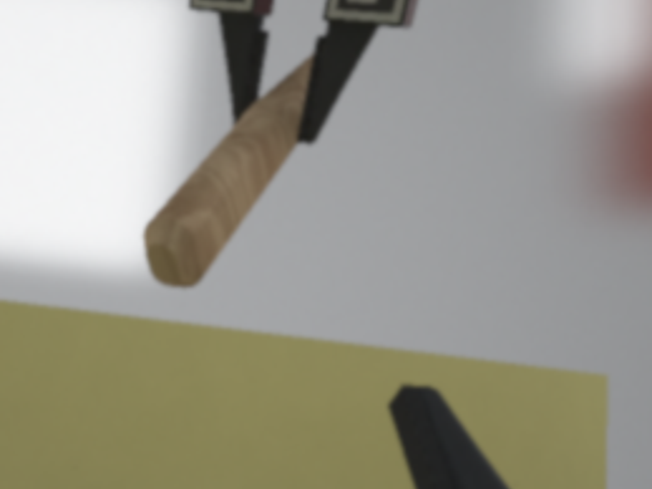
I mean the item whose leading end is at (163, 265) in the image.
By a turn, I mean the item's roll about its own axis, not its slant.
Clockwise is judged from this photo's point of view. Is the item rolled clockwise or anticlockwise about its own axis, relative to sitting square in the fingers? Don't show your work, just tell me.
Anticlockwise
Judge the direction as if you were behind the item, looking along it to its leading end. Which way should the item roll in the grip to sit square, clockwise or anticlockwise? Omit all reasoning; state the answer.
Anticlockwise
